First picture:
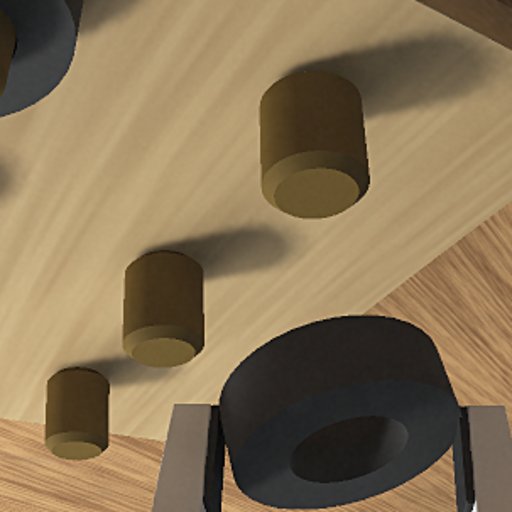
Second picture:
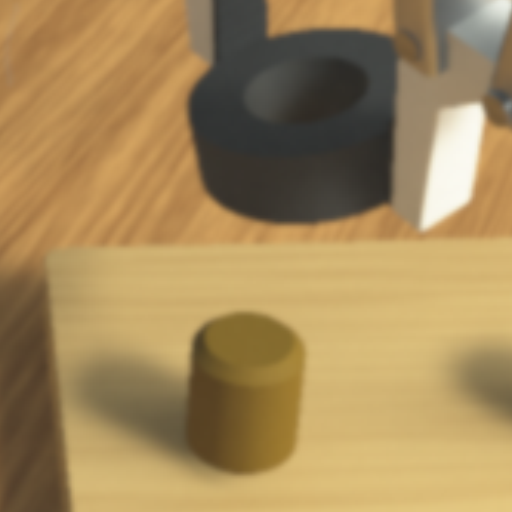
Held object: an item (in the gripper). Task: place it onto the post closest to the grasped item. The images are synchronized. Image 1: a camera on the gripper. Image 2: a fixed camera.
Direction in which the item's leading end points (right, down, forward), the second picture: [0.20, 0.84, 0.50]
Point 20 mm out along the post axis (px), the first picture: (325, 307)
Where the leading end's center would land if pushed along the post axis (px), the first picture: (317, 232)
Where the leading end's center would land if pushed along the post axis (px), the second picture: (302, 313)
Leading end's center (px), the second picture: (318, 157)
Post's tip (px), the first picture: (316, 194)
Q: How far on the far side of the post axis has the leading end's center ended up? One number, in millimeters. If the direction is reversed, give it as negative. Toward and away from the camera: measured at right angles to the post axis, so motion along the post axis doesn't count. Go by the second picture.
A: 7.4
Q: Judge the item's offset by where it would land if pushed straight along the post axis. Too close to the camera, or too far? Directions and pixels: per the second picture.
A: Too far.
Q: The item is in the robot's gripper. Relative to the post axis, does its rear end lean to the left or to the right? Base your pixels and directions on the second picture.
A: Left
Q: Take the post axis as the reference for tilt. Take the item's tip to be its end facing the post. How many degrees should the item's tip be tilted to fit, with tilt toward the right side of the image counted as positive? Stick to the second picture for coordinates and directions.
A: -13.2°
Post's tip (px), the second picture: (249, 339)
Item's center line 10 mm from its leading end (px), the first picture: (347, 443)
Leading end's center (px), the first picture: (330, 387)
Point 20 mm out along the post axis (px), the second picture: (259, 227)
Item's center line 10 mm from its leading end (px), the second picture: (307, 97)
